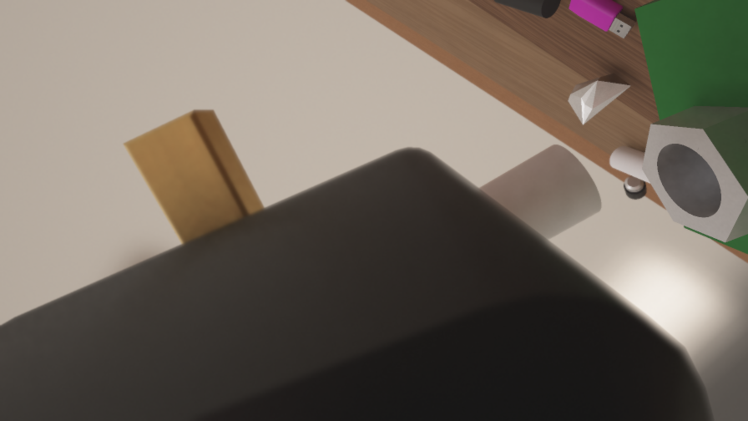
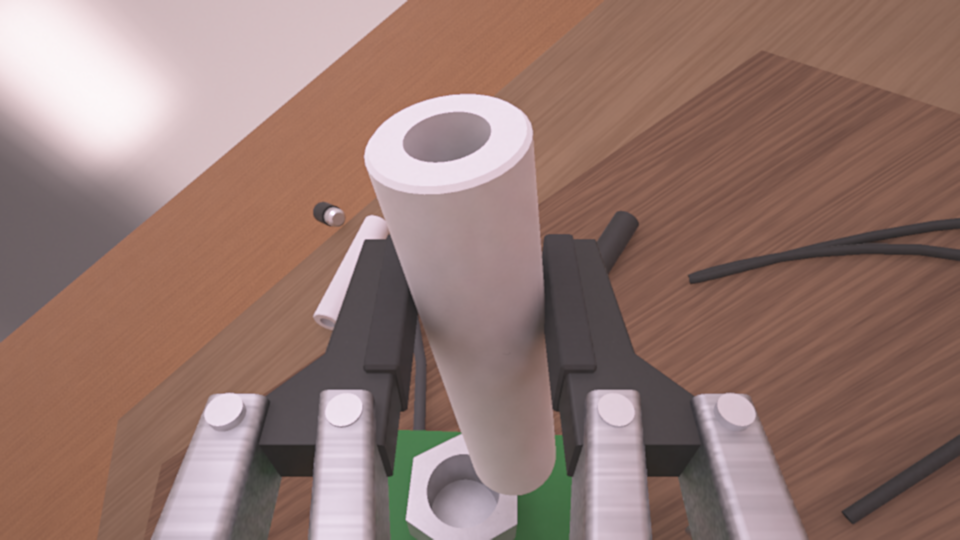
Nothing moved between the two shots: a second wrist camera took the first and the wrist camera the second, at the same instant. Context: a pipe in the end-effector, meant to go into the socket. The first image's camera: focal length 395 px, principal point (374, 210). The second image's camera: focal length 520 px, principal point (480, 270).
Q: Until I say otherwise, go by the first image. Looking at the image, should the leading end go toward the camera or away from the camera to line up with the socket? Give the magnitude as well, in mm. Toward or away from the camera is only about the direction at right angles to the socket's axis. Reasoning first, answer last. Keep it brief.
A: The first image: leading end at (573, 178), socket at (686, 180)
The second image: leading end at (513, 452), socket at (463, 489)
Let g be the gap along the axis, d the offset away from the first image's camera, and s the offset downward in the first image
s ≈ -12.0 mm
In the first image it looks 21.3 mm out along the axis: 0.86 g + 0.51 d + 0.03 s = 21.3
In the second image it looks 7.8 mm out along the axis: 0.36 g + 0.89 d - 0.29 s = 7.8
Solving: g = 29.3 mm, d = -7.0 mm
Final answer: Away, 7.0 mm
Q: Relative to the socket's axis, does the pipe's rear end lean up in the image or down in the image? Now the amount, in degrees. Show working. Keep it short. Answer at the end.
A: Leading end at (573, 178)
10 mm back along its center line: (540, 197)
If it were straight, that would be at (538, 193)
The difference has a component of 4.8 px down in the image
At about 3.64 px/mm, that's 4.8 / 3.64 = 1.3 mm
Its rear end leans asin(1.3 / 10) = 7° that way, so its leading end points up in the image
Final answer: Down, 7°
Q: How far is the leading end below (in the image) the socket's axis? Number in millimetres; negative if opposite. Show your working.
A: Leading end at (573, 178), socket at (686, 180)
Gap along the axis ≈ 29.5 mm
Pushed straight in, it lands at (680, 135)
Its miss has a component of 44.9 px up in the image
Scale that way ≈ 3.74 px/mm
Offset = 44.9 / 3.74 = 12.0 mm
Final answer: -12.0
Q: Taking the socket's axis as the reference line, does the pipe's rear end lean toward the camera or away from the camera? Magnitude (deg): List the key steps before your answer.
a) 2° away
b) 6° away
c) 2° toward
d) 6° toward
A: If it were straight, the pipe would be seen about 69° from end-on
It's seen about 71° from end-on
Its rear end leans 71 - 69 = 2° away from the camera, so its leading end points toward the camera
Final answer: a
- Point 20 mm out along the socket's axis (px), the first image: (616, 208)
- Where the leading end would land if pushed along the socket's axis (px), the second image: (508, 495)
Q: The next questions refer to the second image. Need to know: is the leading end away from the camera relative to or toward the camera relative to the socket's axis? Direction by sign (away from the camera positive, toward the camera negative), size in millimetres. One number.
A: -1.5
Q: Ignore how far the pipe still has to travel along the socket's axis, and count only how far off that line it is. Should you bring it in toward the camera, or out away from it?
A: Out away from it
